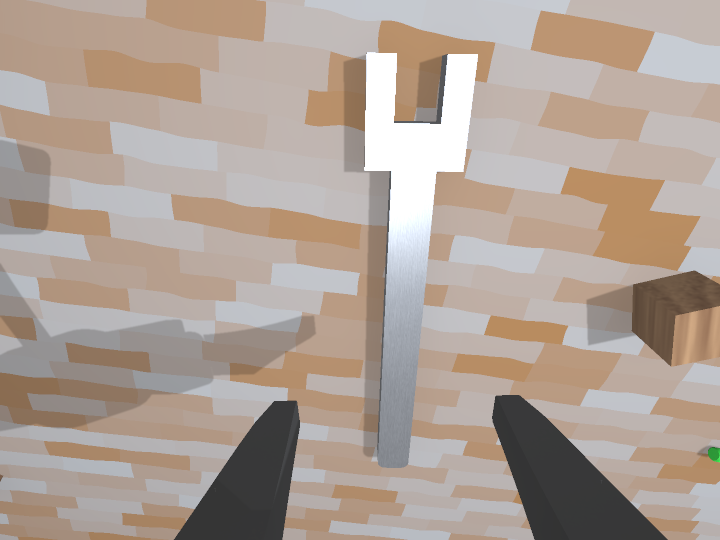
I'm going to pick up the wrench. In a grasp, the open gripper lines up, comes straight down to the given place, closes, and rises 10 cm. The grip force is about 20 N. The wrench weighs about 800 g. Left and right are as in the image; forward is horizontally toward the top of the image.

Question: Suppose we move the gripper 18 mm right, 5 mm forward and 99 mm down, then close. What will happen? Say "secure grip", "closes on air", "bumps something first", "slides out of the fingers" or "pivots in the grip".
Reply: secure grip

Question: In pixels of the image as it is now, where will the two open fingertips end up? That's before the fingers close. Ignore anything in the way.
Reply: (351, 281) and (474, 277)

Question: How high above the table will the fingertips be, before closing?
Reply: 7 mm

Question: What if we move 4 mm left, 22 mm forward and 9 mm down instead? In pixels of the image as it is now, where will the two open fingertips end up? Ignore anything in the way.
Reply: (286, 351) and (484, 345)

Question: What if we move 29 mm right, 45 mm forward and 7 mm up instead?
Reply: (376, 323) and (612, 316)
